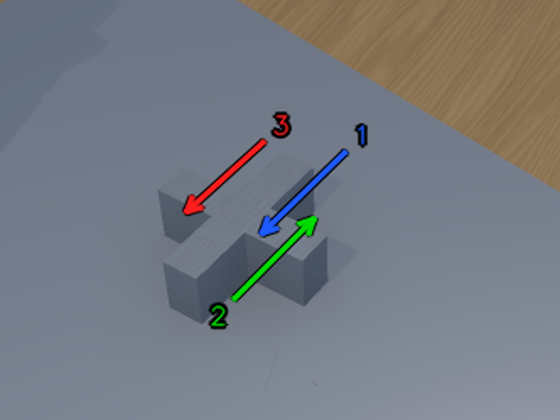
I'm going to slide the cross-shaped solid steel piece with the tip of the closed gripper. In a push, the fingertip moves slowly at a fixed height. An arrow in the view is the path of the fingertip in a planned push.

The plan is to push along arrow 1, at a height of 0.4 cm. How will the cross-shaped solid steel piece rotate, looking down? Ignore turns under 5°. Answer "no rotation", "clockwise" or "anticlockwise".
no rotation
